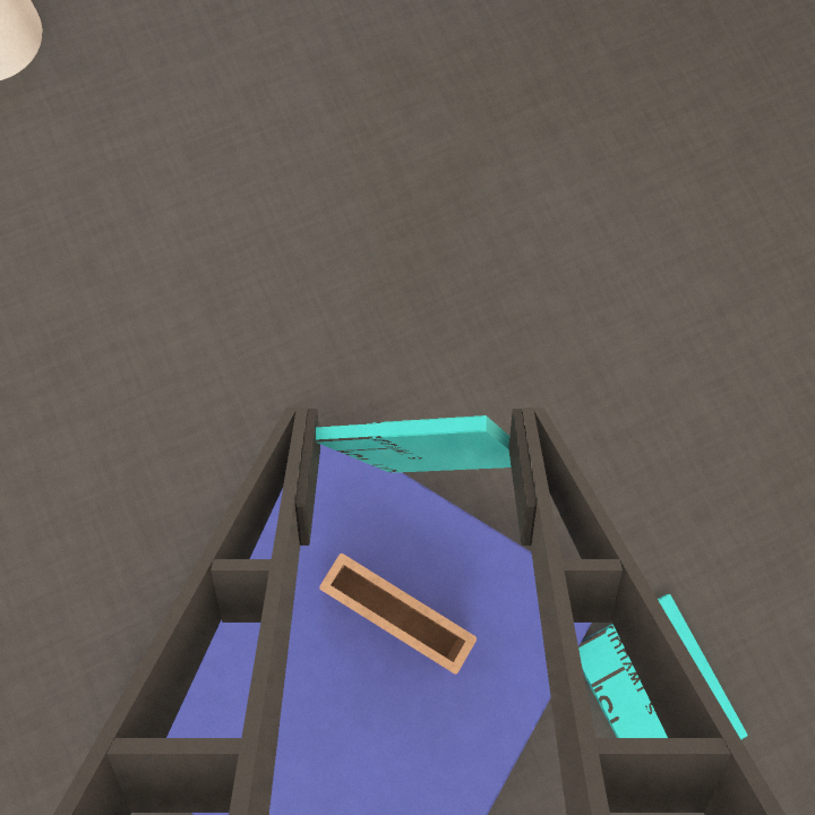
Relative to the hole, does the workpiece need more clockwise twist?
Yes.
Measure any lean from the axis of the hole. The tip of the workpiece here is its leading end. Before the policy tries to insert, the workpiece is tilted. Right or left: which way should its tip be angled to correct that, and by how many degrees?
Left, 21 degrees
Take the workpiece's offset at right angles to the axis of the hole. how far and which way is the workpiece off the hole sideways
9.0 mm right
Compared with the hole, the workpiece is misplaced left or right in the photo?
Right
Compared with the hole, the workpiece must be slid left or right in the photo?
Left
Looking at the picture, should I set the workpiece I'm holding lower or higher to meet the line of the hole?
lower
